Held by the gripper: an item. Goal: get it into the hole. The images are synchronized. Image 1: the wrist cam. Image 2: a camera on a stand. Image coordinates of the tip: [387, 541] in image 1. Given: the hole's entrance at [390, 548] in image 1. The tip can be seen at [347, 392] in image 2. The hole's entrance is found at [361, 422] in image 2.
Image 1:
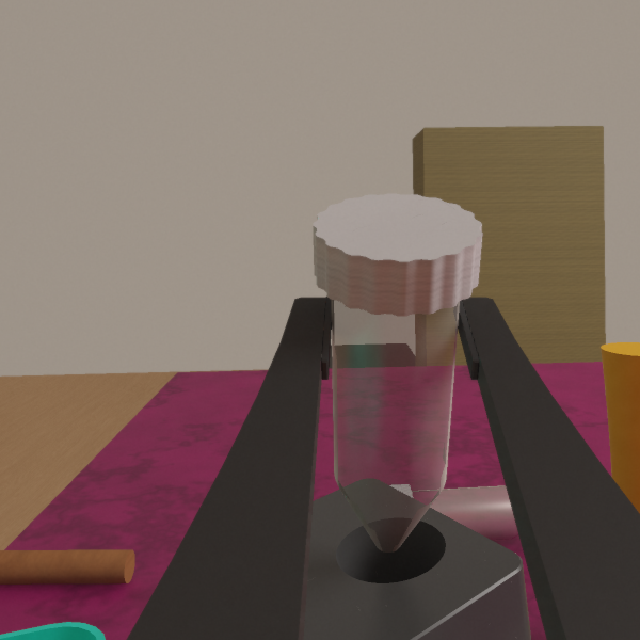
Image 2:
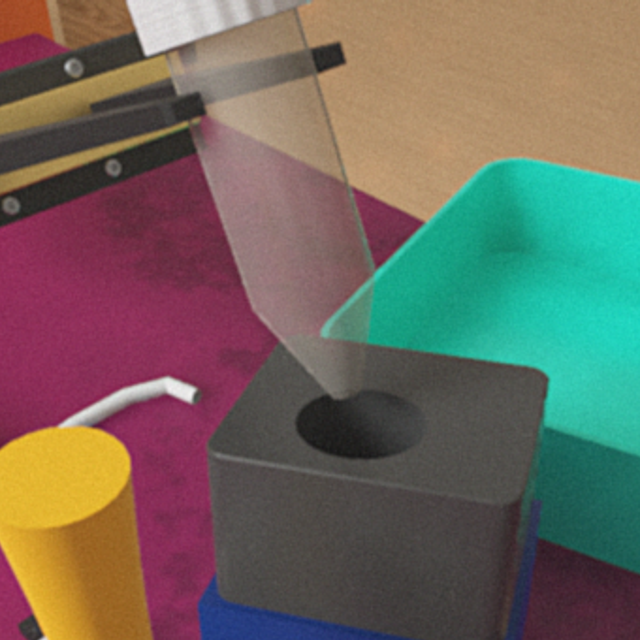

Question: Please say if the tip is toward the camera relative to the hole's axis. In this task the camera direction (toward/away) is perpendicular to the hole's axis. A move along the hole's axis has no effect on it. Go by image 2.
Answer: no
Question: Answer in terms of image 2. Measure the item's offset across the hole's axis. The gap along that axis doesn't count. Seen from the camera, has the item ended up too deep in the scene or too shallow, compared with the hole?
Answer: Too deep
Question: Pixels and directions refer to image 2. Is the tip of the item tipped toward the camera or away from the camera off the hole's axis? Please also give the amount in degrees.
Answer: toward, 10 degrees
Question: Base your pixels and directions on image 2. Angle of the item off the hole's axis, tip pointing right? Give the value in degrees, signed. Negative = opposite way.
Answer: 18
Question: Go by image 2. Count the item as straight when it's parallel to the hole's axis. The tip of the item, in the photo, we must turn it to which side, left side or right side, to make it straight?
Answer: left
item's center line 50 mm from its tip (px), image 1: [392, 384]
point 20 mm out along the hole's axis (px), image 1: [381, 477]
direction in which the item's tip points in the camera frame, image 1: [0.00, 0.91, 0.41]
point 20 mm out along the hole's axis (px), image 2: [363, 343]
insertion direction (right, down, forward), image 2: [-0.02, 0.83, 0.55]
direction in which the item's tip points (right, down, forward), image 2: [0.29, 0.88, 0.39]
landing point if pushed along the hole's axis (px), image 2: [346, 412]
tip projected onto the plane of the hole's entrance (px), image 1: [390, 560]
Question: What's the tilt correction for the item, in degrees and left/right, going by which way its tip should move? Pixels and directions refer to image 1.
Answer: 7° right
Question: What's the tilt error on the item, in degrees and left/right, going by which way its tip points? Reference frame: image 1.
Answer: 7° left
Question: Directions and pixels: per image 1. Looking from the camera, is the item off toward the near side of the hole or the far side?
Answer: Near side
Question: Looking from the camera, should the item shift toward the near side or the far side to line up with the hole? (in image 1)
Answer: Far side
